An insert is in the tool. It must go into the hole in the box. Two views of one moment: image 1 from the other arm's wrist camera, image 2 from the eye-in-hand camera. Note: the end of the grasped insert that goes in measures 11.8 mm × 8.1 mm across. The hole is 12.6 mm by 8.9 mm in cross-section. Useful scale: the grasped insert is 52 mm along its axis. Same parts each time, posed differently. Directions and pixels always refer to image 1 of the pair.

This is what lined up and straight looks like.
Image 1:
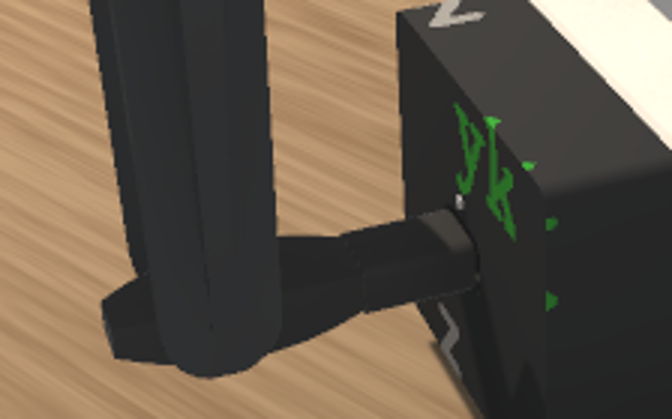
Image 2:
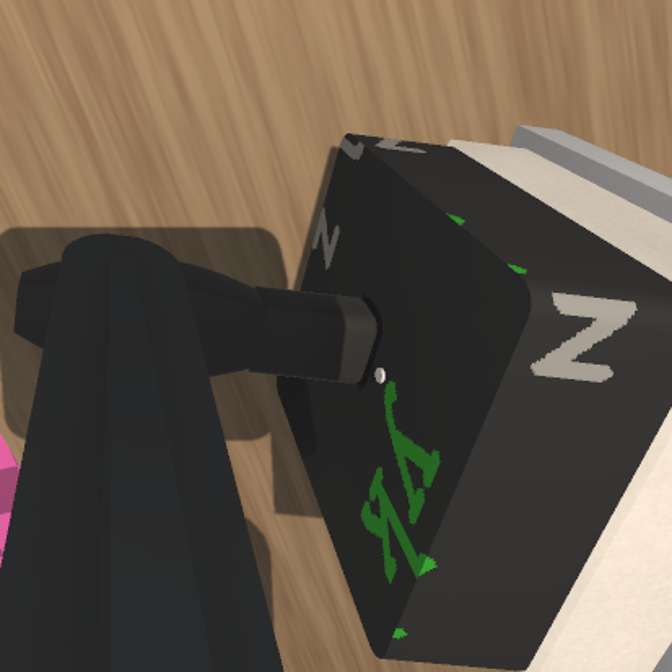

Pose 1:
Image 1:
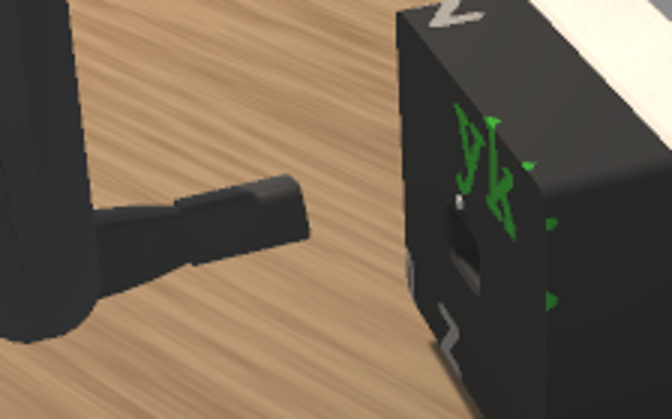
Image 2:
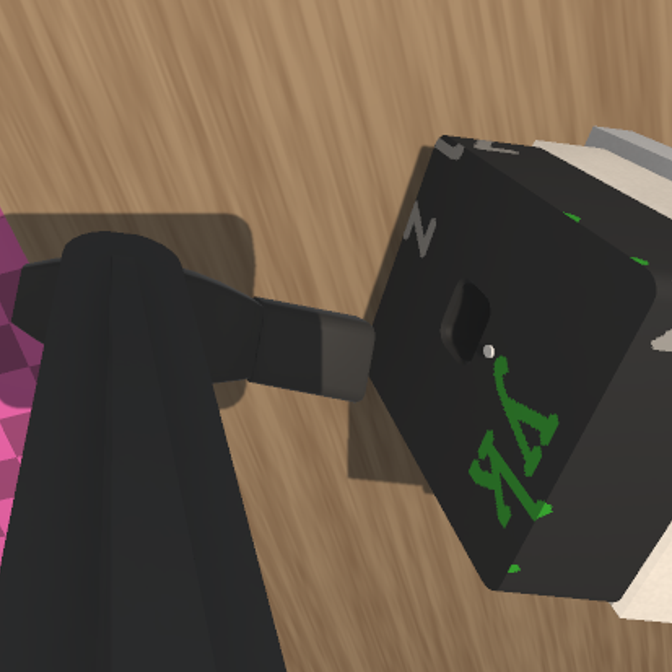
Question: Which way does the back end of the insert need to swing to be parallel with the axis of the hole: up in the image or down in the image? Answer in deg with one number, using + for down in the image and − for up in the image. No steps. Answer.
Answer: -1

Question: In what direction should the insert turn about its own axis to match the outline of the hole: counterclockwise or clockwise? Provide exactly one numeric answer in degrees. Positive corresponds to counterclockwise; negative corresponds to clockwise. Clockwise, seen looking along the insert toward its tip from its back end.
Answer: -23

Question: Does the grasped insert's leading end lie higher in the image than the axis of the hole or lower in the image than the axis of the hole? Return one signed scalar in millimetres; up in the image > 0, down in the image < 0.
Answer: +10.8

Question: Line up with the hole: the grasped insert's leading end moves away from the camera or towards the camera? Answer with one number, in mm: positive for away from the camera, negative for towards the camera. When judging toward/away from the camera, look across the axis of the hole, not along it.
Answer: +7.8
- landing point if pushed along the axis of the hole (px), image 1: (460, 170)
